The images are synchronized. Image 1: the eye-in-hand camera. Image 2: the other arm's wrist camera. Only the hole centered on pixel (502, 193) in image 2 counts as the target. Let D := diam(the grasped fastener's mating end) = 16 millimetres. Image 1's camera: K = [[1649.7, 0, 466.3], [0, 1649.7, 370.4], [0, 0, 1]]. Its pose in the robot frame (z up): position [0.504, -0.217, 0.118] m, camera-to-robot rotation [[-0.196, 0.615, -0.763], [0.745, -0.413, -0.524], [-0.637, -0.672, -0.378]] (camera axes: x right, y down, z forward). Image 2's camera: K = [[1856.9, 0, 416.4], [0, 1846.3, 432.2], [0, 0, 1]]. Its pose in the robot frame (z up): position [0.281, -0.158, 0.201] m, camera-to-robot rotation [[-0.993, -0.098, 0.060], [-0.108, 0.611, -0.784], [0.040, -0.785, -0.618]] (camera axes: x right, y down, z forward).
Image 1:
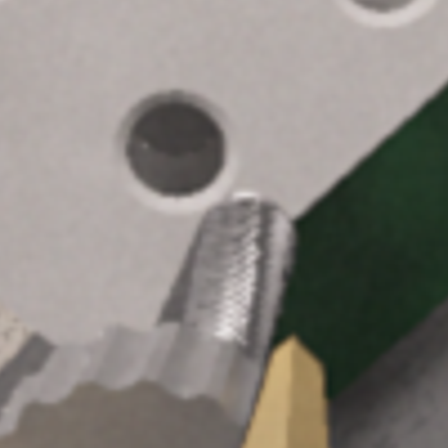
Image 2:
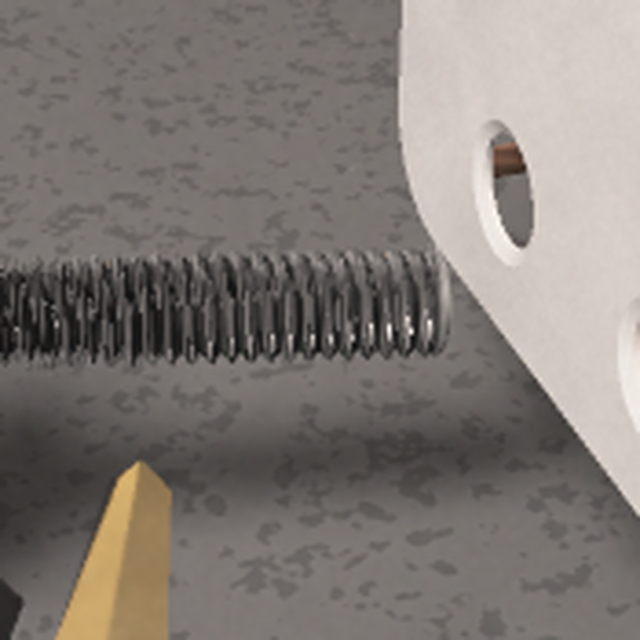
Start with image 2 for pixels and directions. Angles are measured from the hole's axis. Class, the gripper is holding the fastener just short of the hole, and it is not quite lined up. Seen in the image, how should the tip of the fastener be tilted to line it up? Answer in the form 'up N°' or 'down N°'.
up 9°
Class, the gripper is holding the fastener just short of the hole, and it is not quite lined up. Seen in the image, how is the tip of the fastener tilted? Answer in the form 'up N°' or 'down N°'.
down 9°
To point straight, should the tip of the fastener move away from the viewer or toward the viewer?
away
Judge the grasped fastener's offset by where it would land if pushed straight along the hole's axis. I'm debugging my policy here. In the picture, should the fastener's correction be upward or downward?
Upward
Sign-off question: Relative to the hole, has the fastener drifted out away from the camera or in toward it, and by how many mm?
Out away from the camera, 9.4 mm
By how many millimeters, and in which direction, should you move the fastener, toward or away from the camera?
9.4 mm toward the camera
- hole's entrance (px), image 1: (177, 152)
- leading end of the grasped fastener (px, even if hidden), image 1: (248, 238)
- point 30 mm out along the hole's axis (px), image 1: (180, 199)
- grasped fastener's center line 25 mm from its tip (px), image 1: (227, 295)
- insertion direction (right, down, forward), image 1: [-0.18, -0.35, 0.92]
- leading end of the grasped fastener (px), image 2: (438, 302)
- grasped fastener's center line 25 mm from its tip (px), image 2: (261, 306)
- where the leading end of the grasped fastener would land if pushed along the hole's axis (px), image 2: (494, 291)
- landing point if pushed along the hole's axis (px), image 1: (245, 223)
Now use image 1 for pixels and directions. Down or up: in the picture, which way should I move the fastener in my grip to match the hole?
up
